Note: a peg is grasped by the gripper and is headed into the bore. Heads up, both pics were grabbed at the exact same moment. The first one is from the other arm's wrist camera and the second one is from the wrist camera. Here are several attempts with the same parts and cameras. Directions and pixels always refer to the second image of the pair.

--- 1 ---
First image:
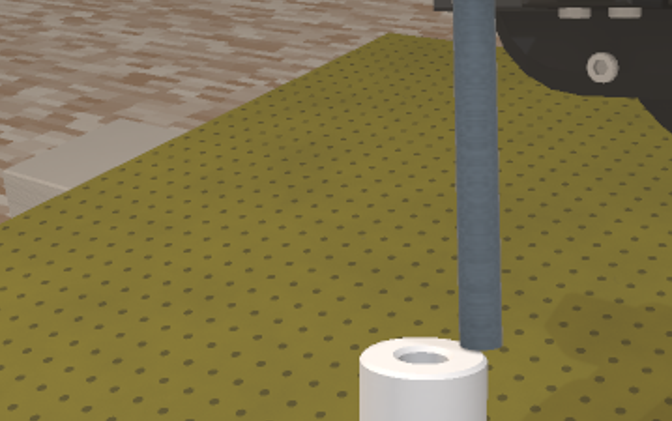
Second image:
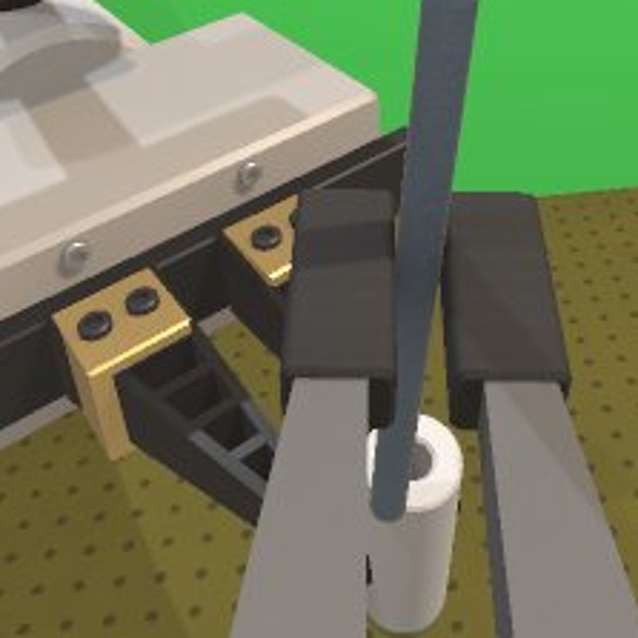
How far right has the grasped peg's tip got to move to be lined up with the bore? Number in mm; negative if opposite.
2.5

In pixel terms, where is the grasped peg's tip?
[387, 503]

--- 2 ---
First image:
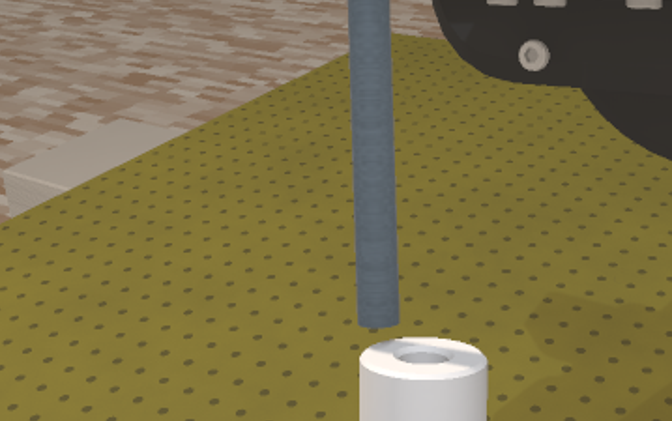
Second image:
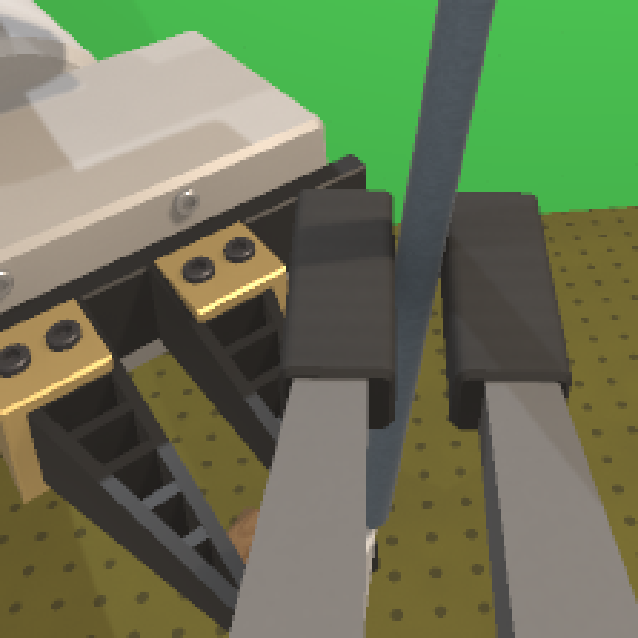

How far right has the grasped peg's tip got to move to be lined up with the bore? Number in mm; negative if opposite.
-5.3

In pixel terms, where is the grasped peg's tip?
[371, 509]

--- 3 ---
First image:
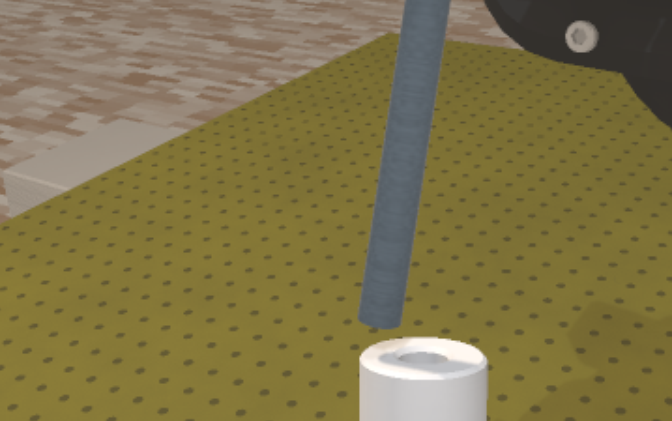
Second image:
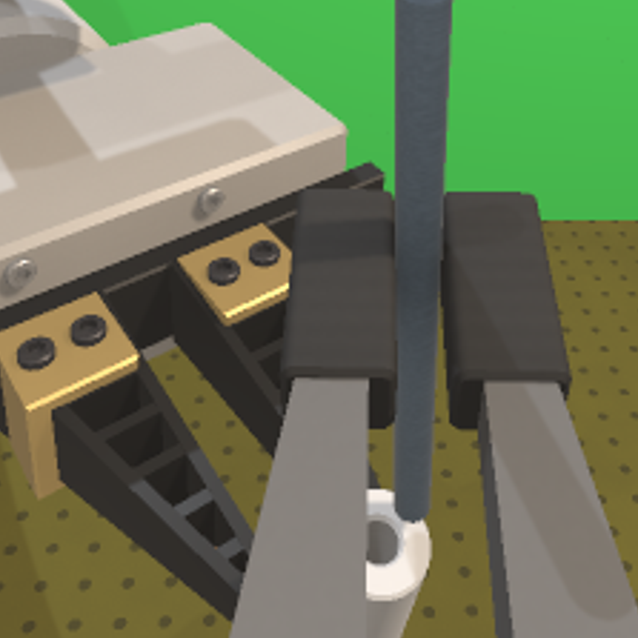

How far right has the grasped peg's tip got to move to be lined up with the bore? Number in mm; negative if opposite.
-2.2

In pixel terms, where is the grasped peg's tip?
[412, 503]
